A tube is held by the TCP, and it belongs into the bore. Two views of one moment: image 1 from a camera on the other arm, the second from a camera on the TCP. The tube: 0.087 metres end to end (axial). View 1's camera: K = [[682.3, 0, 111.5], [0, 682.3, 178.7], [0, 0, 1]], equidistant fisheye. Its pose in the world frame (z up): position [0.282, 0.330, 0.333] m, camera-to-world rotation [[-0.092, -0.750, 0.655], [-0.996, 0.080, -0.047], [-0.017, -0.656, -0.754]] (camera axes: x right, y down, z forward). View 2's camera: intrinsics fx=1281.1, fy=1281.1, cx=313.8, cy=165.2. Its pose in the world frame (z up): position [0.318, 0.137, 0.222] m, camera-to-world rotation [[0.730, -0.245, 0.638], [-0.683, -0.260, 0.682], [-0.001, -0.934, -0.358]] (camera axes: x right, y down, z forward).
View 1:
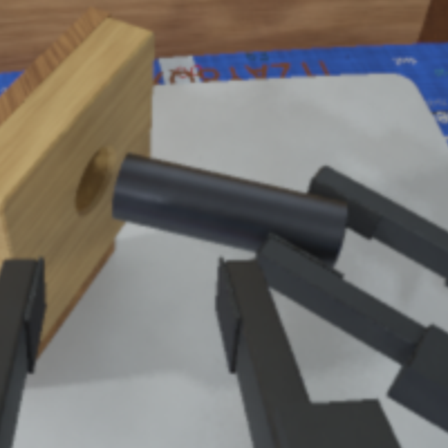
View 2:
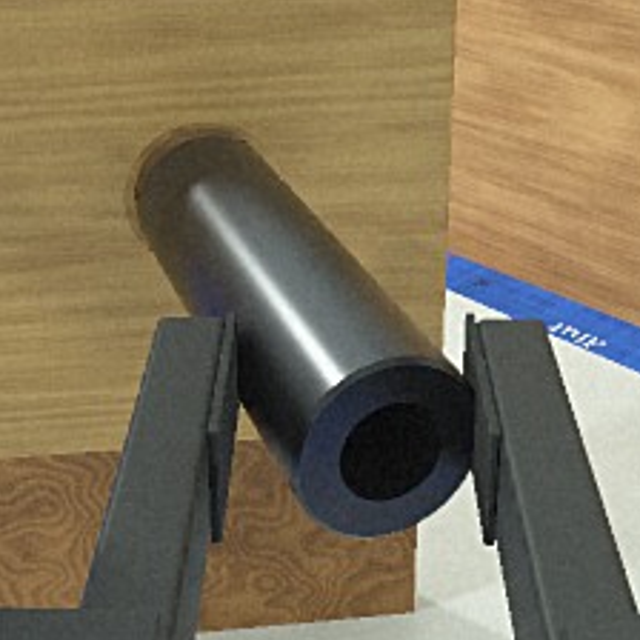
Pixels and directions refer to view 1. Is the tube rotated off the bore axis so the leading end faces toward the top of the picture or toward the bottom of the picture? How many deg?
Down, 10 deg

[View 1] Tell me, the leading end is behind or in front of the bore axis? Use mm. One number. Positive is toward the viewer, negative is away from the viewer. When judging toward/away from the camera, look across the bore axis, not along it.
3

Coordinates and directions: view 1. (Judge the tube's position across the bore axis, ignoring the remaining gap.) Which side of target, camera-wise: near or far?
Near.

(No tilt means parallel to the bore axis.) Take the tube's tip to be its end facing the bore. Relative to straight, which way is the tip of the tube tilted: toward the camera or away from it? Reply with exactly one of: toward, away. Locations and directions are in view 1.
toward

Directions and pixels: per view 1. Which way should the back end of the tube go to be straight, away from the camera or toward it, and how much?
Toward the camera, 8 degrees.

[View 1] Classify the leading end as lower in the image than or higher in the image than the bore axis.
Higher

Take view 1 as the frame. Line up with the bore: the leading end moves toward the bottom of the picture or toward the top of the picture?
Down
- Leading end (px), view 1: [122, 185]
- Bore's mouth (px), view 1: [95, 180]
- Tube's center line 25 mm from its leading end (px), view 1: [183, 200]
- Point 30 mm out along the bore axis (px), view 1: [161, 209]
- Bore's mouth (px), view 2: [205, 197]
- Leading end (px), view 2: [207, 203]
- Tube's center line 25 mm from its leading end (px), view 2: [247, 257]
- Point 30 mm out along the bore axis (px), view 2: [214, 261]
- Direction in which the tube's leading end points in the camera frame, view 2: [-0.34, -0.34, 0.88]
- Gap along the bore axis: 12 mm
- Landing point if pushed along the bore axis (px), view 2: [204, 179]
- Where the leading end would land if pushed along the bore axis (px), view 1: [95, 174]

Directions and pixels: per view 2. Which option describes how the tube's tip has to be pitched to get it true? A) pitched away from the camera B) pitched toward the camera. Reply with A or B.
A

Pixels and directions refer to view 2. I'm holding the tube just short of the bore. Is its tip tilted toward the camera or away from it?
Toward the camera.
